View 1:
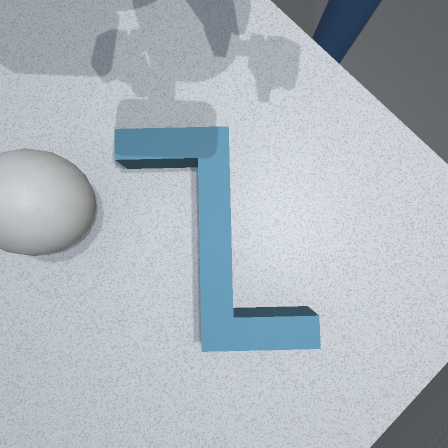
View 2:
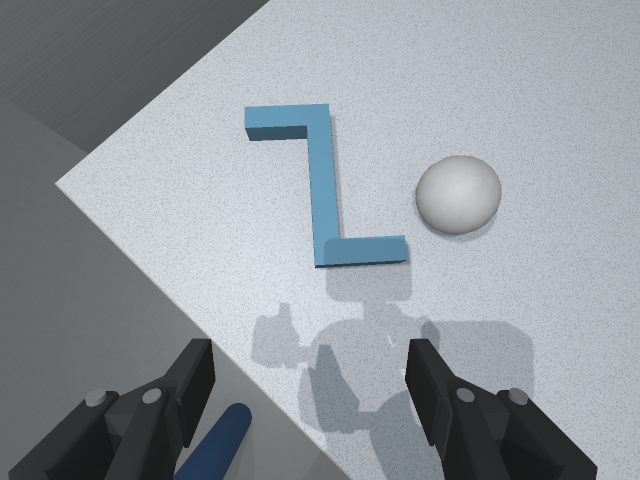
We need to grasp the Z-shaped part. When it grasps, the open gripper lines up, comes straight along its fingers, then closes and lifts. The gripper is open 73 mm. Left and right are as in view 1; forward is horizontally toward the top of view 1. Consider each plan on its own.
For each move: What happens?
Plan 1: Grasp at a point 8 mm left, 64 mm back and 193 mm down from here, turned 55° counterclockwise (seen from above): A finger hits the Z-shaped part on the way in.
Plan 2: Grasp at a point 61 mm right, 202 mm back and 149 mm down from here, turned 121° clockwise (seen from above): It slips out as the fingers close.
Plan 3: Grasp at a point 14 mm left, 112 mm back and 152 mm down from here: It's held firmly, and lifts cleanly.
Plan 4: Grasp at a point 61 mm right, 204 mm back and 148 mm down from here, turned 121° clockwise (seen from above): It slips out as the fingers close.
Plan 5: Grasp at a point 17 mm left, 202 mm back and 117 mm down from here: The fingers miss it, and close on air.
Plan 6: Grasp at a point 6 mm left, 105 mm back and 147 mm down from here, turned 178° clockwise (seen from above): It's held firmly, and lifts cleanly.
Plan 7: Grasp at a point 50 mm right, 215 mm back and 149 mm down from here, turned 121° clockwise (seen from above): A finger catches its edge, and pushes it aside.
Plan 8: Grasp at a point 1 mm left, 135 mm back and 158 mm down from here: A finger hits the table on the way in.
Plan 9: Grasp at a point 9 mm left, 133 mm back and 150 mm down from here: It's held firmly, and lifts cleanly.
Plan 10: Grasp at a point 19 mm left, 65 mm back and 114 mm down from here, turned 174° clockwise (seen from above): The fingers miss it, and close on air.
